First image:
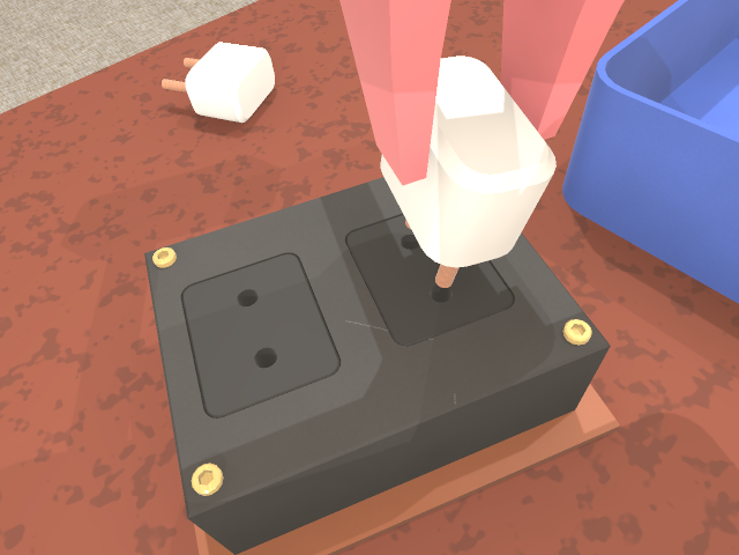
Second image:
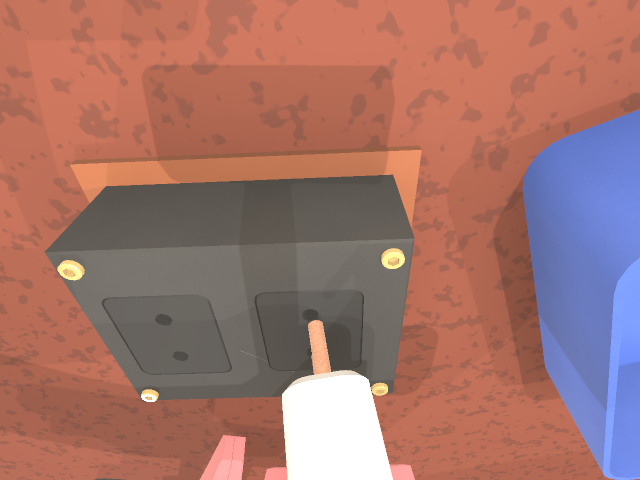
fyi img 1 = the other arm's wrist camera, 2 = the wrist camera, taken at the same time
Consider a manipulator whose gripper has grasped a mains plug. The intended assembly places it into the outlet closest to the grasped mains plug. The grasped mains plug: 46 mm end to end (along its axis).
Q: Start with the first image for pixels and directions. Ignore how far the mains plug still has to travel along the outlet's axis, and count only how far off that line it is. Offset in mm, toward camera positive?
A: -2.2 mm
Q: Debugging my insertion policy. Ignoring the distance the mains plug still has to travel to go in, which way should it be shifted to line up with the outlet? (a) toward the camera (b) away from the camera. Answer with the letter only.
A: a
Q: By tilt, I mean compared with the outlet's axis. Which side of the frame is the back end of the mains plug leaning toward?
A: Right
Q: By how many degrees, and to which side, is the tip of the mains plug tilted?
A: 11° to the left
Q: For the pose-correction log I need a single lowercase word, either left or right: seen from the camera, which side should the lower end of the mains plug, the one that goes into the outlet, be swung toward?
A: right
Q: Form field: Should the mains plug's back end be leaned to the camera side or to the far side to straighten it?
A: The back end should be leaned 4° to the far side.
